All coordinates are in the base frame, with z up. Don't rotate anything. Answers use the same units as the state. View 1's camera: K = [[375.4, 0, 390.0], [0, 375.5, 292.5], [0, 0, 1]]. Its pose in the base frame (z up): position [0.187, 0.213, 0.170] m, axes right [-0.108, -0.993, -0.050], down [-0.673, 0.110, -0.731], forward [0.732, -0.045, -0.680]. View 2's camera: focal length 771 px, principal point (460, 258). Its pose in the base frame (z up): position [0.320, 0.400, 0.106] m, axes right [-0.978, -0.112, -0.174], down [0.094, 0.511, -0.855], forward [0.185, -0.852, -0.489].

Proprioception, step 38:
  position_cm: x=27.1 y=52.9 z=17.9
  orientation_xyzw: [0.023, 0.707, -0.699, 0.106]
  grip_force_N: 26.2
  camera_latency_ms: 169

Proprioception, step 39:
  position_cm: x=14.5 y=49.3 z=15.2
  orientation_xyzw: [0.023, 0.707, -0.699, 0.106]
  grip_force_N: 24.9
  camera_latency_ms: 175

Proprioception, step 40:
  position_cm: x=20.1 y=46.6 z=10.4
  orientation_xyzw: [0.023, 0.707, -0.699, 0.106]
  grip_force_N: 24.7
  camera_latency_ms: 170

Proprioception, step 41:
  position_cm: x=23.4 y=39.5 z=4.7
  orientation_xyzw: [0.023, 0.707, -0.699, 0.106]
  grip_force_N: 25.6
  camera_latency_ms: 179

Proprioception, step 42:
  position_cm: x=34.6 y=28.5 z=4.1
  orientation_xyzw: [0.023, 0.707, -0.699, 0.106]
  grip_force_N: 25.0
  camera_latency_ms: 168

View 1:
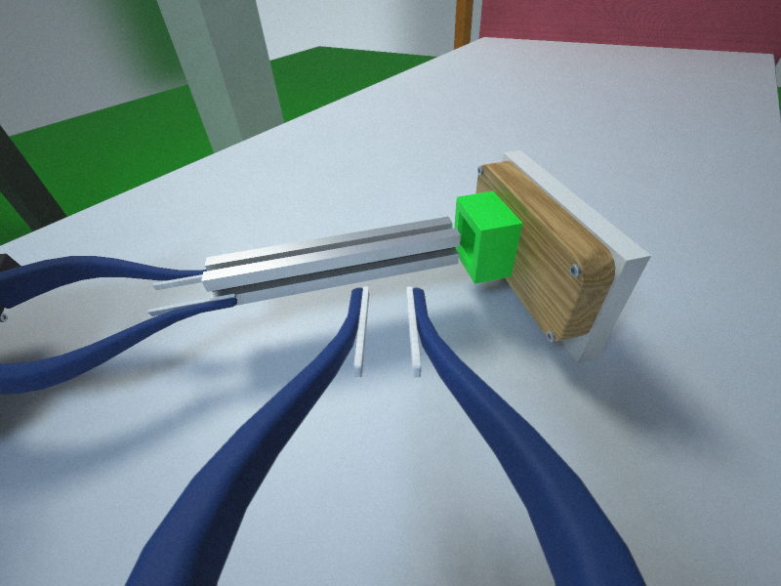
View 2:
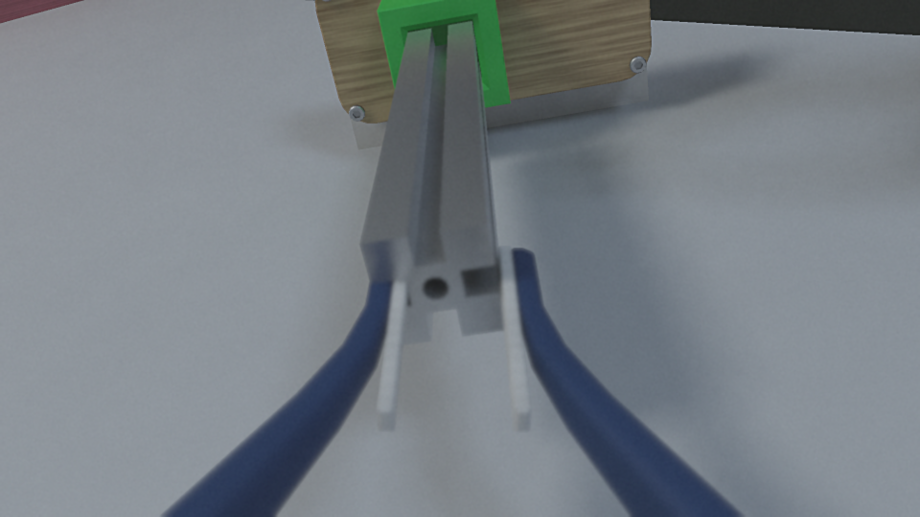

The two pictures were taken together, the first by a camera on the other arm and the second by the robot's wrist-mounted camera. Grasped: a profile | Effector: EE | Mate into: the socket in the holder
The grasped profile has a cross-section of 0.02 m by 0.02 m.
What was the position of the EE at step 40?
x=20.1 y=46.6 z=10.4
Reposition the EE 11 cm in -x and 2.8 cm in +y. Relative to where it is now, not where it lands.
x=-11.0 y=2.8 z=0.0
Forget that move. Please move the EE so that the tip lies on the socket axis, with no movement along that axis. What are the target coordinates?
x=34.6 y=28.5 z=3.9
